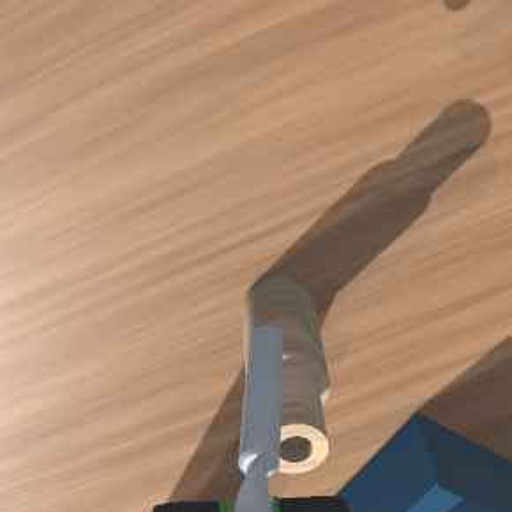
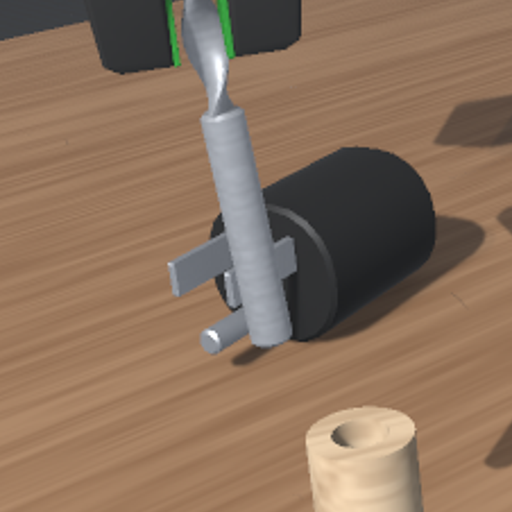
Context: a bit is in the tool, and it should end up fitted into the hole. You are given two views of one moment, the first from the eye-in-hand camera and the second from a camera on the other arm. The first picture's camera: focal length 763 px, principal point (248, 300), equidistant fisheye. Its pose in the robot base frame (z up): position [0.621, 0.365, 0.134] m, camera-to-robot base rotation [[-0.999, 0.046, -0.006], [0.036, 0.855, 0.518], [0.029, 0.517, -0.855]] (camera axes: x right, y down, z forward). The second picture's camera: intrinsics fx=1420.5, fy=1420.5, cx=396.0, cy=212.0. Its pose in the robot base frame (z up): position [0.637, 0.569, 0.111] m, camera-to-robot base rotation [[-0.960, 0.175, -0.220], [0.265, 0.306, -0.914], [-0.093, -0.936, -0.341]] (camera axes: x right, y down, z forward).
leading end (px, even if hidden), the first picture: (265, 338)
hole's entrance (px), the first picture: (295, 449)
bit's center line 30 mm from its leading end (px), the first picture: (257, 486)
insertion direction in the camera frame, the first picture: [-0.03, -0.52, 0.86]
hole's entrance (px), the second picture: (360, 433)
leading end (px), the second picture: (272, 340)
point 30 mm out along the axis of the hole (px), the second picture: (326, 139)
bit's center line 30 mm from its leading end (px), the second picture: (214, 80)
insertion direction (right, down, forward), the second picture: [0.09, 0.94, 0.34]
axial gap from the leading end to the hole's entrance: 1 mm
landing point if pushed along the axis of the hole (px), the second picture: (274, 350)
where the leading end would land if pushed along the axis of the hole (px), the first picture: (265, 333)
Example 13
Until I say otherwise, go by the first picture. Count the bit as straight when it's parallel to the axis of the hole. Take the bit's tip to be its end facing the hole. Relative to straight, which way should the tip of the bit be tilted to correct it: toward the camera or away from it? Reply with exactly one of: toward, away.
toward
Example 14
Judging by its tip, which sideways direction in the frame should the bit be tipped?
Left
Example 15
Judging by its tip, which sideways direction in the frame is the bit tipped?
Right
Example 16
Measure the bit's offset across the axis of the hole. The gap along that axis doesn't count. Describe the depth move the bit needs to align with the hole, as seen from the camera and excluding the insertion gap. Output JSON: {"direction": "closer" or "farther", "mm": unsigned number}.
{"direction": "farther", "mm": 23}
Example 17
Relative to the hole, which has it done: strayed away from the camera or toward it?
toward
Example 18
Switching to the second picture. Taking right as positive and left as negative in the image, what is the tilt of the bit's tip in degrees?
4.6°
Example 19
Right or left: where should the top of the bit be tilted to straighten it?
right
